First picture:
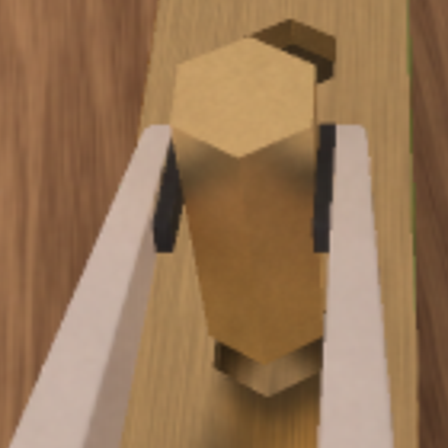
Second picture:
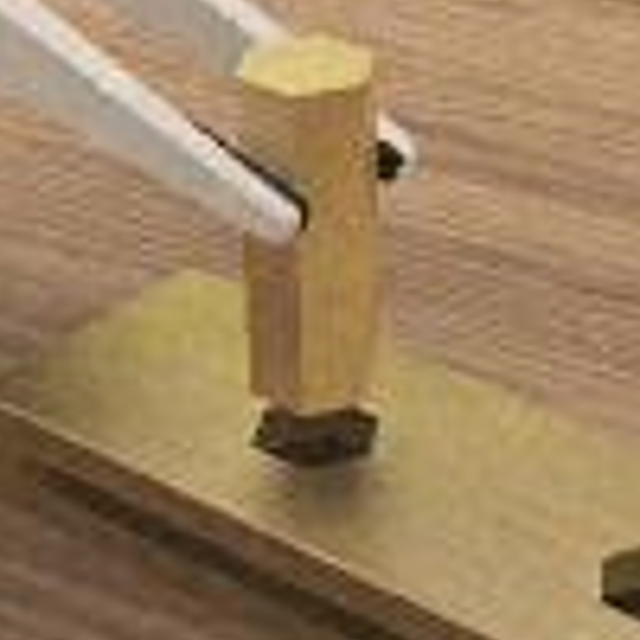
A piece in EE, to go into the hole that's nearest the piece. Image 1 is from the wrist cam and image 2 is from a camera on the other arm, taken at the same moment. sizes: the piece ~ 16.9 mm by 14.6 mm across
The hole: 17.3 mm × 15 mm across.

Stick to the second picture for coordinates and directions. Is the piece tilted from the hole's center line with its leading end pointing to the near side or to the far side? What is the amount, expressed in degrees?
0 degrees
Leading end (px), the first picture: [267, 307]
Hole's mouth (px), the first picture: [271, 339]
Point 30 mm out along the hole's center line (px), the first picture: [255, 207]
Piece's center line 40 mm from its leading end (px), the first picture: [245, 106]
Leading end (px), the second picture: [315, 379]
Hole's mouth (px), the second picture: [316, 431]
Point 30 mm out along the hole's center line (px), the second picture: [310, 219]
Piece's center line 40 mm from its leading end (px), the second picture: [306, 80]
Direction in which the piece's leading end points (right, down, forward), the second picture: [-0.01, 0.85, 0.53]
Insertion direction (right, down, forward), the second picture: [-0.01, 0.85, 0.53]
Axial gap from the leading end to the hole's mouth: 7.8 mm
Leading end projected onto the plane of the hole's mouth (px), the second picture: [317, 432]
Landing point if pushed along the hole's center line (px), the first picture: [271, 338]
